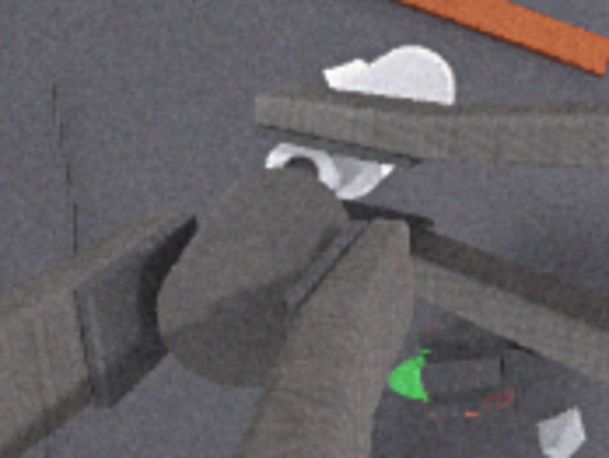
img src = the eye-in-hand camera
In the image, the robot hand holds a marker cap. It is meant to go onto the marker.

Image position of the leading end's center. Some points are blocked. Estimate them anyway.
[283, 228]

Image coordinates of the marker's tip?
[277, 192]

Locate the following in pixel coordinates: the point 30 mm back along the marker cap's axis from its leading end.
[244, 311]

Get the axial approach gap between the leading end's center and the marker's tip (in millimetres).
17.9 mm

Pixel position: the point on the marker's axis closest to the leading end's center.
[231, 227]

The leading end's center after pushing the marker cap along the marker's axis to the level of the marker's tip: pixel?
[324, 193]

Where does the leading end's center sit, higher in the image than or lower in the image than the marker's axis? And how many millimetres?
lower, 0.1 mm

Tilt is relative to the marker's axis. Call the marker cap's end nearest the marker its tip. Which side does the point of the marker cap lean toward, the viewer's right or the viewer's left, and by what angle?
The viewer's left, 11.3°
